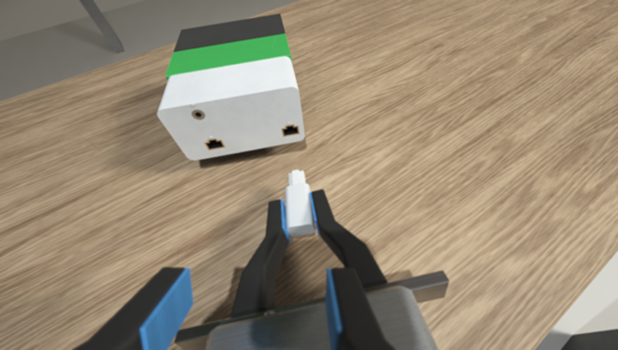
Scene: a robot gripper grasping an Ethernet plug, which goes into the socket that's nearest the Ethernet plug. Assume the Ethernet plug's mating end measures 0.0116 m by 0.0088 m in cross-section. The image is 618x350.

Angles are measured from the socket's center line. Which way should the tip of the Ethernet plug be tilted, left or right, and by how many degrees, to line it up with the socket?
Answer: Left, 4 degrees
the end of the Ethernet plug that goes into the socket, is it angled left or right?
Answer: right
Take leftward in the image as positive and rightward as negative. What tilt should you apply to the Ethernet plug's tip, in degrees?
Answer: 4°
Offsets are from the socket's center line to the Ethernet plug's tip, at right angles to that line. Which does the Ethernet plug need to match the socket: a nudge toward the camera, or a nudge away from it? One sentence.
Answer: It needs a nudge toward the camera.
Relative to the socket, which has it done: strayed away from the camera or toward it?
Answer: away
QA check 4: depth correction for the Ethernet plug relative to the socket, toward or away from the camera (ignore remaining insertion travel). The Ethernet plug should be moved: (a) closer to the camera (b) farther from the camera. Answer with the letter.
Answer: a
